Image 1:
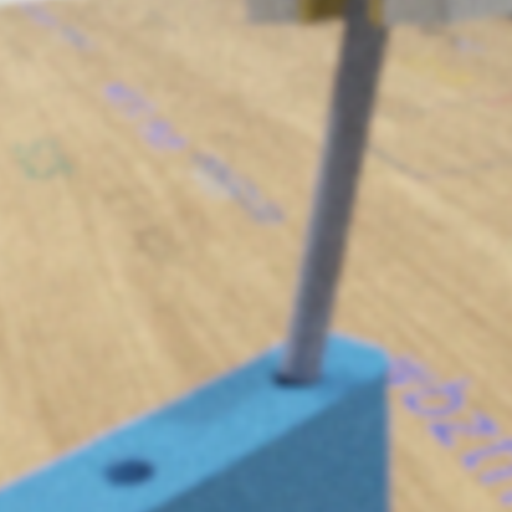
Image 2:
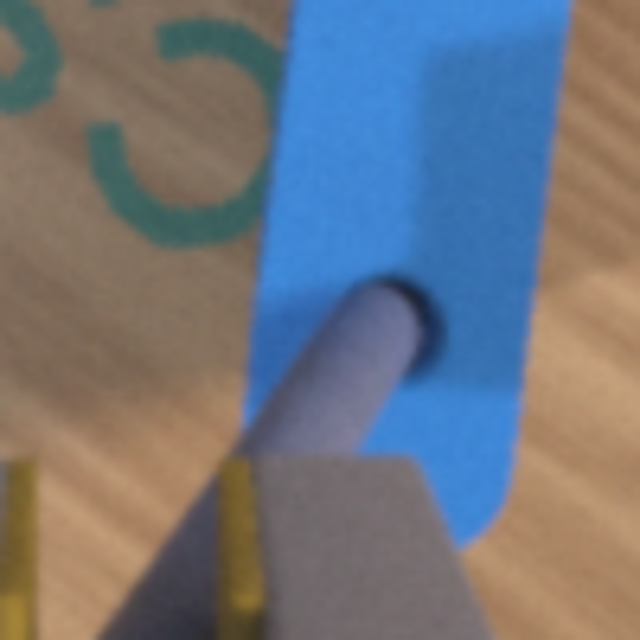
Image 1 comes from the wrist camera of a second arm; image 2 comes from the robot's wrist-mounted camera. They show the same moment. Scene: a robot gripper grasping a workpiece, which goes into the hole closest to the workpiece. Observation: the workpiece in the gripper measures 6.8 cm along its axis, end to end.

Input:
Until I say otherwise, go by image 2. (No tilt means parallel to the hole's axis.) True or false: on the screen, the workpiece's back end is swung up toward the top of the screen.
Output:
False
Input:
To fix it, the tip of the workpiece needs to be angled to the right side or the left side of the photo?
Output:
It needs to be angled to the left side.
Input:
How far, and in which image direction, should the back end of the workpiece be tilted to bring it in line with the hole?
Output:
12° to the right
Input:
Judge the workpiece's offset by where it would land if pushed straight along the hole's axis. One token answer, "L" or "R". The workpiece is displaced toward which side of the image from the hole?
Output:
L
